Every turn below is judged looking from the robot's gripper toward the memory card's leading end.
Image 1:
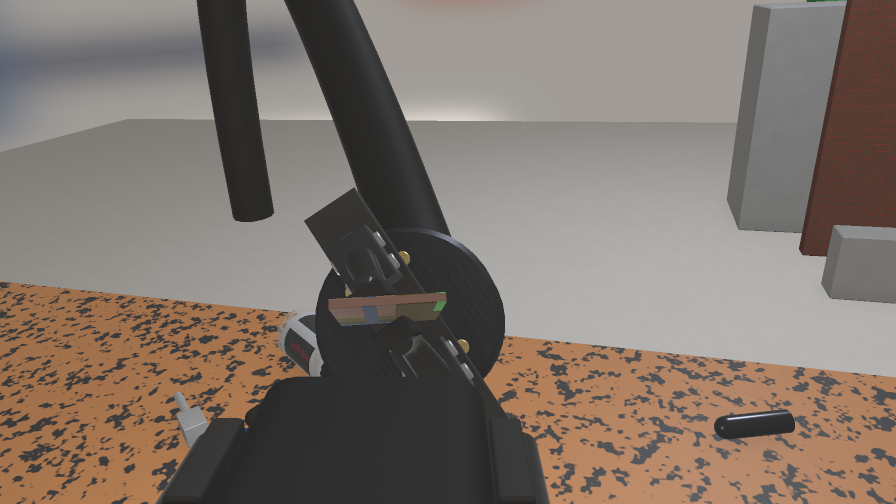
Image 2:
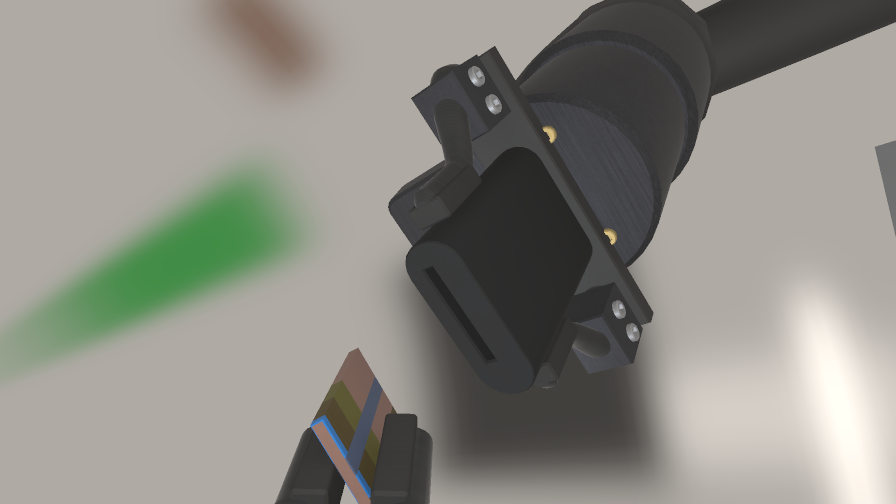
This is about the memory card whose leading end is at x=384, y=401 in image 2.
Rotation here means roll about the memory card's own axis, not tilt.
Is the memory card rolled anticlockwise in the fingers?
Yes
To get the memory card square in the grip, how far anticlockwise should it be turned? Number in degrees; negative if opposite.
-30
